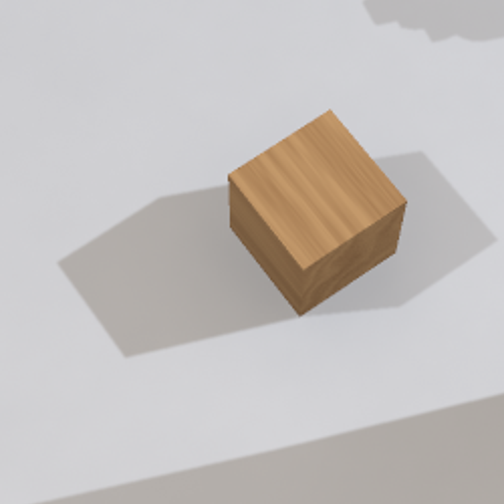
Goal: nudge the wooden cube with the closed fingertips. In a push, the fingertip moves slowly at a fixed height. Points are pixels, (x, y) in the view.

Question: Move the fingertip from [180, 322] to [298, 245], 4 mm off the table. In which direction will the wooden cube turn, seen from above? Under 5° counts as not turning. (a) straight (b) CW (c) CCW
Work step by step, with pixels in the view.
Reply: In the view, it goes mostly right.
The center of mass is at [314, 214]. Projected to the push's height, it's at [313, 235].
The push's line passes through the center of mass.
Pushing right, through the center of mass, slides it with almost no turn.
Answer: a
